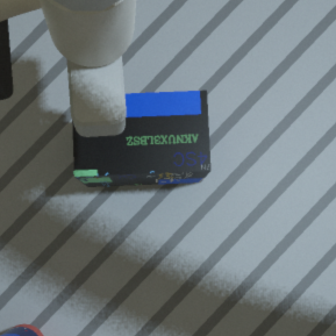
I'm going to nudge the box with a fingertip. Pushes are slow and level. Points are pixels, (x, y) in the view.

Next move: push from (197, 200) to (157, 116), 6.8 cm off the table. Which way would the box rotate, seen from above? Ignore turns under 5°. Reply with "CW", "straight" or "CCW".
CCW
